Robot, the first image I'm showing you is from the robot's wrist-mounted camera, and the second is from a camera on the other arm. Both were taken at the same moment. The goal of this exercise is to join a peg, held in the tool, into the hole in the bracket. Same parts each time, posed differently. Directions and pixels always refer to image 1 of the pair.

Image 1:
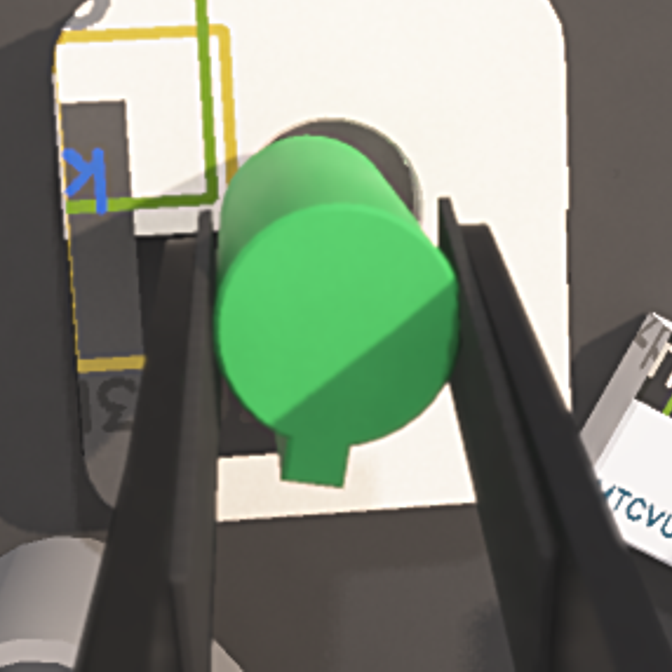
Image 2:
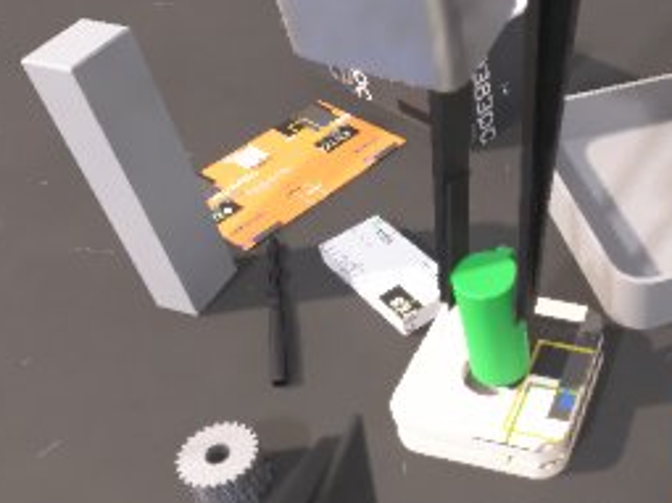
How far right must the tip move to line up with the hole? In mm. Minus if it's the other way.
+2.6
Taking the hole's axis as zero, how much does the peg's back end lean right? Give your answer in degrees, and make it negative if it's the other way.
+1
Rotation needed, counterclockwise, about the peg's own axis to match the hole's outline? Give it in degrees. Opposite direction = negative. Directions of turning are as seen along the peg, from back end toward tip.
+12
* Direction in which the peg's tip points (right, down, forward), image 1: [-0.08, -0.11, 0.99]

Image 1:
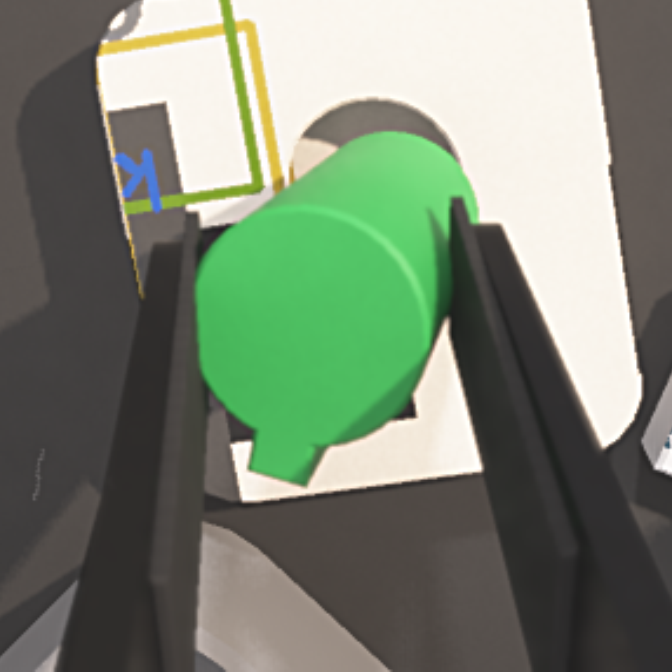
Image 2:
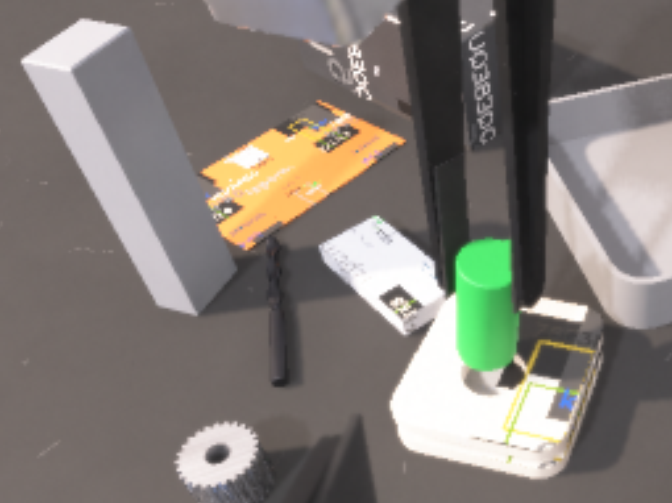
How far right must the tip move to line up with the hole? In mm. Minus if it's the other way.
-2.4
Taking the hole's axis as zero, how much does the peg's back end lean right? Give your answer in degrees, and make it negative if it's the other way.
-9
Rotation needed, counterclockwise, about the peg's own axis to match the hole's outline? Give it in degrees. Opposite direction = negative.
+21
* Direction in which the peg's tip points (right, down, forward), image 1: [0.22, -0.12, 0.97]

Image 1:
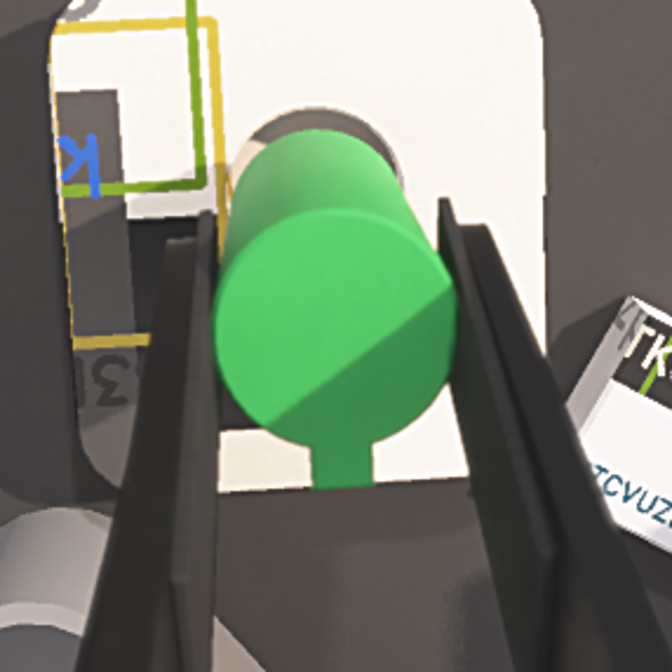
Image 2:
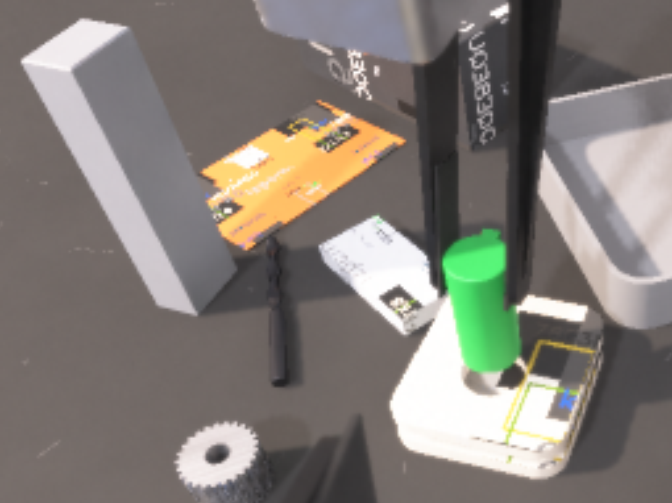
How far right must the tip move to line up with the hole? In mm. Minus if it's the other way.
0.0
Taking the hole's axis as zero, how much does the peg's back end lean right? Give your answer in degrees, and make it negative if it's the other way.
0
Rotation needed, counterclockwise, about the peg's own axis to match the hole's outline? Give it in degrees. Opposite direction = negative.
0
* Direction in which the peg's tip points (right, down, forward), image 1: [-0.05, -0.13, 0.99]

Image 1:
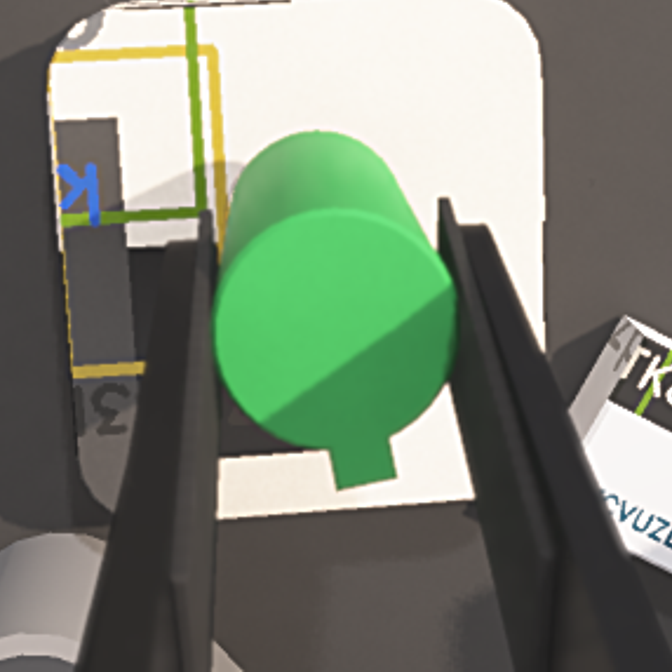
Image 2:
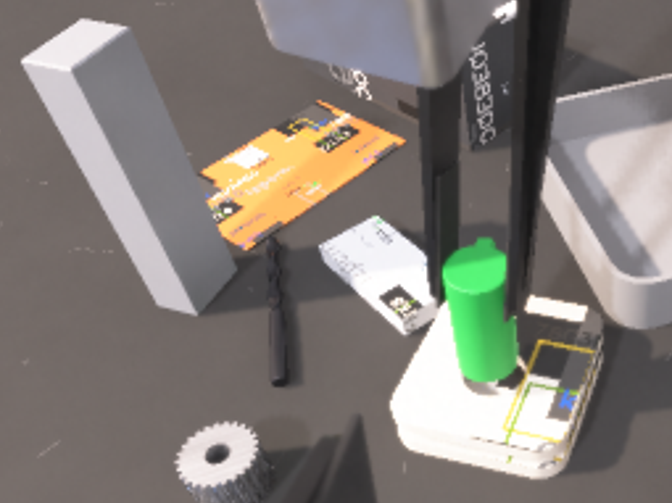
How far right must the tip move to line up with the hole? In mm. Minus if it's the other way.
+0.3
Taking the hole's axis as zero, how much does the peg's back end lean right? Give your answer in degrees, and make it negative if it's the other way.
-2
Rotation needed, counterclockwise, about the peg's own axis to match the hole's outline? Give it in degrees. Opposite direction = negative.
-8
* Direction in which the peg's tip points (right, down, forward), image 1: [-0.05, -0.13, 0.99]
